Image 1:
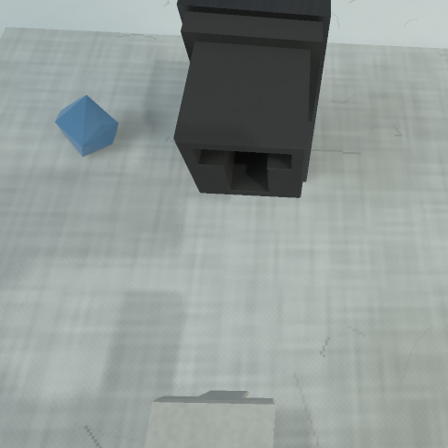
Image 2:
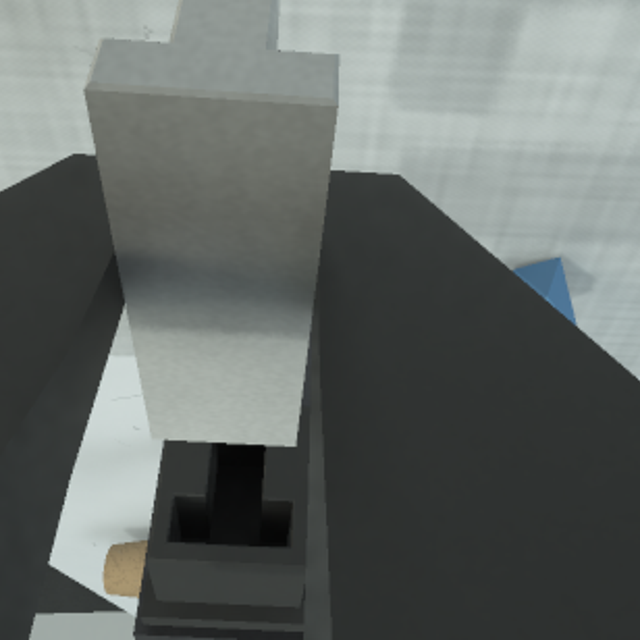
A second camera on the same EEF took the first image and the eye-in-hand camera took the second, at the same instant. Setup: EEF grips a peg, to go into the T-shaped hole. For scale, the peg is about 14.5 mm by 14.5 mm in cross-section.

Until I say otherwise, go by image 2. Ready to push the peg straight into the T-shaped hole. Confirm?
Yes. It's lined up and straight, so guide it straight in.
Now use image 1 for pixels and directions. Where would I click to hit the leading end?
(223, 394)
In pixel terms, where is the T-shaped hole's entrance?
(246, 174)
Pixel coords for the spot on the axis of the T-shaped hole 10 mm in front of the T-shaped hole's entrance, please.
(240, 227)
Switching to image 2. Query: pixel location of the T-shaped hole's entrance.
(235, 478)
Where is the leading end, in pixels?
(231, 372)
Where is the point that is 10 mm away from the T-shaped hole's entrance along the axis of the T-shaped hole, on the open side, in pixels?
(235, 451)
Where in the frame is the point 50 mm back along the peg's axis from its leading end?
(226, 47)
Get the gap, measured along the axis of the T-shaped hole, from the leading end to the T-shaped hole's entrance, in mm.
34.0 mm
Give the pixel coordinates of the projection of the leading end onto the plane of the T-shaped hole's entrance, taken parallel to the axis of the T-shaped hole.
(233, 480)
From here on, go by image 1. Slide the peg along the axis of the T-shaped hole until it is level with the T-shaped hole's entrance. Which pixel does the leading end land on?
(247, 173)
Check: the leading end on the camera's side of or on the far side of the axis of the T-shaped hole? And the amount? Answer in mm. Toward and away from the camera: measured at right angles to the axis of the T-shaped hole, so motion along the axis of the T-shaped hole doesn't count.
camera's side, 0.4 mm
